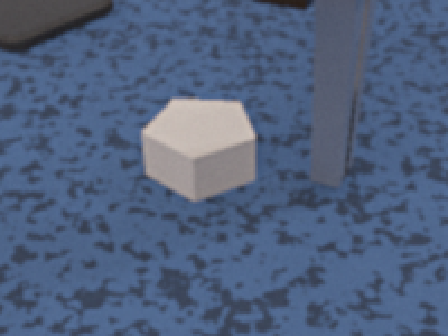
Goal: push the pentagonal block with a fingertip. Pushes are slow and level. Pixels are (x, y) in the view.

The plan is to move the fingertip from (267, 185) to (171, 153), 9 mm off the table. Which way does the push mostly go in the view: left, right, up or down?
left

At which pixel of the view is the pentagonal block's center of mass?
(201, 146)

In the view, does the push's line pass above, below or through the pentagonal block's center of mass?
Below it

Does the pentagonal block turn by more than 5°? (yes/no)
yes
